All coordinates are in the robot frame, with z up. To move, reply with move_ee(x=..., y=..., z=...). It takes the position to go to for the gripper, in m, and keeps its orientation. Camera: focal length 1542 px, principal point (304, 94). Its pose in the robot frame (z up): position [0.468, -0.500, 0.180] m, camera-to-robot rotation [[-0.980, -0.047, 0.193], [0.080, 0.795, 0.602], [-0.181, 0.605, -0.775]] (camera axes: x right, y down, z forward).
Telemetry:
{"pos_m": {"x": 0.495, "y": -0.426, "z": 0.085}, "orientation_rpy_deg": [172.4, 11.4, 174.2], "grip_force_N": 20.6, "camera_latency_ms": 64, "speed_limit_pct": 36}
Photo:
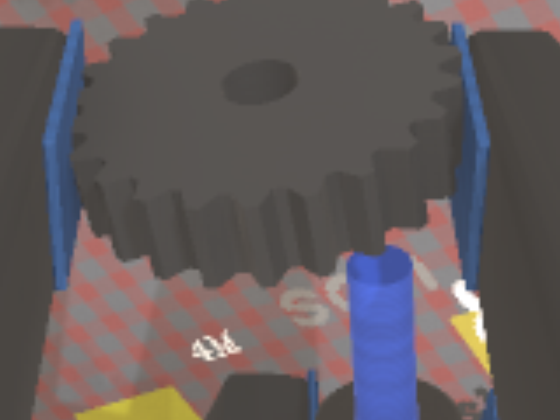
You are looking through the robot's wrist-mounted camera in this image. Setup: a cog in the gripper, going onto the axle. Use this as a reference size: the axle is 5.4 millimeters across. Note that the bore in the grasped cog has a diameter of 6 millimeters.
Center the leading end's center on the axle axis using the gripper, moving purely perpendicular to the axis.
move_ee(x=0.488, y=-0.426, z=0.083)

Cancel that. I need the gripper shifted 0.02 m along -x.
move_ee(x=0.475, y=-0.426, z=0.085)
